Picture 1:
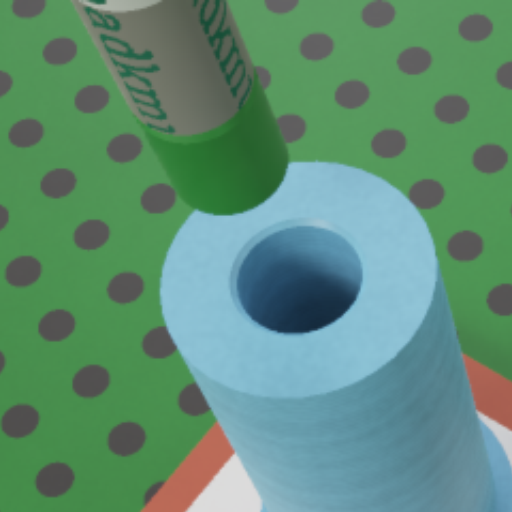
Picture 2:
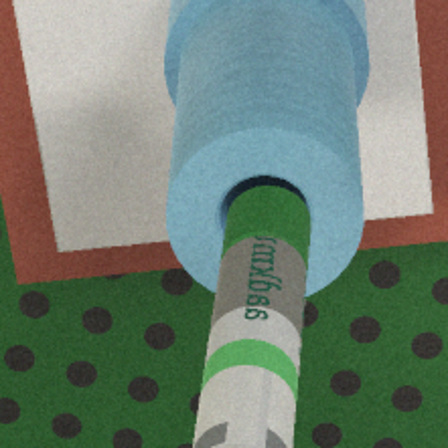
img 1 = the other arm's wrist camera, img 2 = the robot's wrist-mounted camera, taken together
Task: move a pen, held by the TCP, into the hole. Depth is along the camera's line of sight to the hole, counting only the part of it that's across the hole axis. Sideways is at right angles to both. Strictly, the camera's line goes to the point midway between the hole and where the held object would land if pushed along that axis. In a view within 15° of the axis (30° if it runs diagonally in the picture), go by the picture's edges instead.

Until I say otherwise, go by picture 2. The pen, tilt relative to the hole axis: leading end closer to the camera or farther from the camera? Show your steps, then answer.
If it were straight, the pen would be seen about 27° from end-on
It's seen about 29° from end-on
Its tail end leans 29 - 27 = 2° farther from the camera, so its leading end points closer to the camera
Answer: closer
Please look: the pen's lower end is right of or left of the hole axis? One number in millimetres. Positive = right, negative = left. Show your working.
Leading end at (269, 218), hole at (264, 218)
Gap along the axis ≈ 9.4 mm
Pushed straight in, it lands at (269, 179)
Its miss has a component of 4.7 px right
Scale that way ≈ 9.2 px/mm
Offset = 4.7 / 9.2 = 0.5 mm
Answer: 0.5
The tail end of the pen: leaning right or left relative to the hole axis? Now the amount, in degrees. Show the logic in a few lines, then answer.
Leading end at (269, 218)
30 mm back along its center line: (251, 371)
If it were straight, that would be at (268, 360)
The difference has a component of 16.7 px left
At about 10.65 px/mm, that's 16.7 / 10.65 = 1.6 mm
Its tail end leans asin(1.6 / 30) = 3° that way, so its leading end points right
Answer: 3° left
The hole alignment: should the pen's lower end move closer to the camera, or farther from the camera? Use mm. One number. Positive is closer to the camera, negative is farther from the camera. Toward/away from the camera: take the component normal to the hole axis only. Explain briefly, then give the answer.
Picture 2: leading end at (269, 218), hole at (264, 218)
Picture 1: leading end at (232, 170), hole at (298, 276)
Let g be the gap along the axis, d the offset away from picture 2's camera, and s the offset to the right in picture 2
s ≈ 0.5 mm
In picture 2 it looks 0.0 mm out along the axis: 0.45 g + 0.89 d = 0.0
In picture 1 it looks 8.9 mm out along the axis: 0.56 g - 0.74 d + 0.37 s = 8.9
Solving: g = 9.3 mm, d = -4.7 mm
Answer: -4.7
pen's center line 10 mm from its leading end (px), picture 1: (195, 93)
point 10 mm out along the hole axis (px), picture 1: (269, 203)
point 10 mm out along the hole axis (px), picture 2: (264, 260)
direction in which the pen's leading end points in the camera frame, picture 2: [0.10, -0.54, 0.84]
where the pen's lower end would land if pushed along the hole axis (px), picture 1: (261, 239)
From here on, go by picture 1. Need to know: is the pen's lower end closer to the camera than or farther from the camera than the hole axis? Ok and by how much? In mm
4.4 mm farther
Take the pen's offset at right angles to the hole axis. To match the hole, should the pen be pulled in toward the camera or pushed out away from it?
Pulled in
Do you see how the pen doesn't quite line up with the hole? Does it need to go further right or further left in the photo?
It needs to go further right.
